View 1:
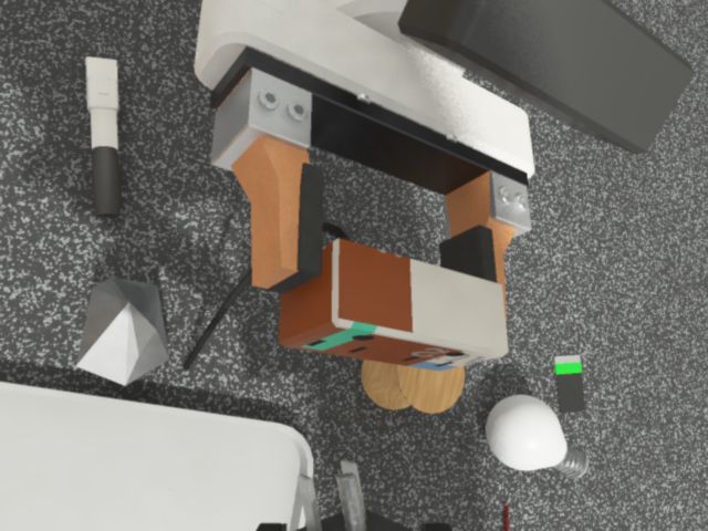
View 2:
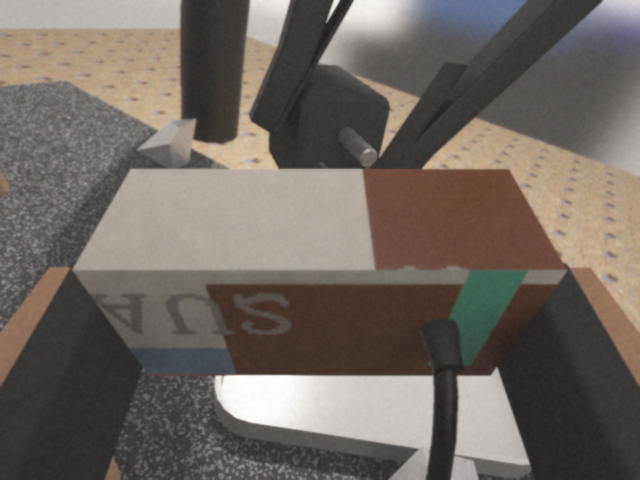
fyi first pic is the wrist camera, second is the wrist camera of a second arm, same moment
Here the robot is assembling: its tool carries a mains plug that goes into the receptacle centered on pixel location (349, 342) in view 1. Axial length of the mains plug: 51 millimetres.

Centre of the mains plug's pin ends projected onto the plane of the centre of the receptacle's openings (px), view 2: [376, 271]
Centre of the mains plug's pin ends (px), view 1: [335, 471]
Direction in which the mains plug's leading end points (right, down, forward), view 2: [0.33, 0.58, -0.75]
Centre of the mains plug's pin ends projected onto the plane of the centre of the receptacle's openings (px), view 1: [336, 354]
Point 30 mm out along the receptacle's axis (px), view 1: [348, 470]
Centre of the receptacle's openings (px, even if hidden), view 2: [413, 224]

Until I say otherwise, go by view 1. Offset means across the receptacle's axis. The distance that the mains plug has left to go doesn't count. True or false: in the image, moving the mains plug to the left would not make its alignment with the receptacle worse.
False

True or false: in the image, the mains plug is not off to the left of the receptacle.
False

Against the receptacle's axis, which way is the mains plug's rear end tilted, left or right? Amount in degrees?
Right, 11°

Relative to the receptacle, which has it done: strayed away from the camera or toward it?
away

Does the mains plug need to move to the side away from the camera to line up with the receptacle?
No
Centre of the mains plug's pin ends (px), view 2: [364, 180]
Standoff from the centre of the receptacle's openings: 30 mm

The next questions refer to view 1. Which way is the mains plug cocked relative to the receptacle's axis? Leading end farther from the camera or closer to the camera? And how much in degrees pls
Closer, 17°

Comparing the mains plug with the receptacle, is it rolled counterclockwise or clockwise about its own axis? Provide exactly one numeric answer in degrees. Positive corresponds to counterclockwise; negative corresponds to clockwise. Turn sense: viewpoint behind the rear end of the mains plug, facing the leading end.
9
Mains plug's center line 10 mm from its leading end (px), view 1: [342, 511]

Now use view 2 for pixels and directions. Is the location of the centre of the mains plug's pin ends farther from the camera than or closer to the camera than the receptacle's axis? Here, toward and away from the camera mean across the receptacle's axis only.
Farther

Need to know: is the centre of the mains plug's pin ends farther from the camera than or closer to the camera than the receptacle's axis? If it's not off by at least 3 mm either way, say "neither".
Farther
